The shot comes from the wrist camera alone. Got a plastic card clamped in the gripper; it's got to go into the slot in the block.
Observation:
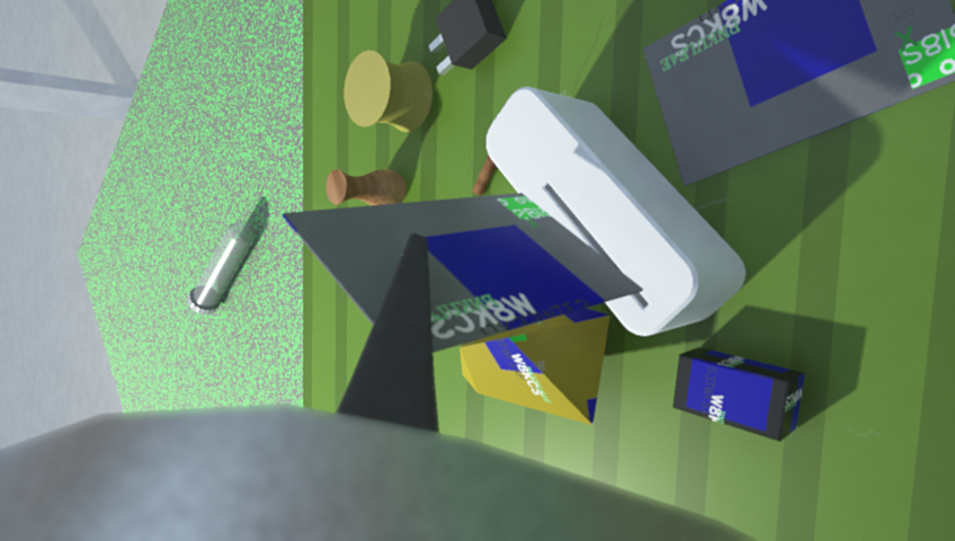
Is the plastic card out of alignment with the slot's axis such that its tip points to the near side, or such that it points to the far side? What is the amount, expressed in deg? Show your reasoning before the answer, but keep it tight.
If it were straight, the plastic card would be seen about 33° from end-on
It's seen about 38° from end-on
Its rear end leans 38 - 33 = 5° to the far side, so its tip points to the near side
Final answer: near side, 5°
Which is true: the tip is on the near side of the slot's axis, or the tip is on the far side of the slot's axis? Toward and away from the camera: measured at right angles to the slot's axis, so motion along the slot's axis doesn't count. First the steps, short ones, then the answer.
Tip at x=578, y=238, slot at x=592, y=242
Gap along the axis ≈ 13.2 mm
Pushed straight in, it lands at x=600, y=237
Its miss has a component of 8.3 px to the near side
Scale that way ≈ 2.64 px/mm
Offset = 8.3 / 2.64 = 3.1 mm
Final answer: near side
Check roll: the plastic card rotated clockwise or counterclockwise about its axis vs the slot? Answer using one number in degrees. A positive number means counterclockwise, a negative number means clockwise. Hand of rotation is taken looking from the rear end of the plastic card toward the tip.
13
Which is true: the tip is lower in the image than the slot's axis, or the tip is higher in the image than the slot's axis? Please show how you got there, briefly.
Tip at x=578, y=238, slot at x=592, y=242
Gap along the axis ≈ 13.2 mm
Pushed straight in, it lands at x=600, y=237
Its miss has a component of 4.1 px toward the top of the picture
Scale that way ≈ 3.05 px/mm
Offset = 4.1 / 3.05 = 1.3 mm
Final answer: higher
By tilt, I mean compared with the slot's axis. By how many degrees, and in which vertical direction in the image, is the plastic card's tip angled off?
5° up
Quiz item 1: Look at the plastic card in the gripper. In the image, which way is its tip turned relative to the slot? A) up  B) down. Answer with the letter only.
A
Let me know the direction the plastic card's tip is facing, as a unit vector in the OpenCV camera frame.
[0.73, -0.14, 0.67]
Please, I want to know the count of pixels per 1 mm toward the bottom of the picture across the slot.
3.0
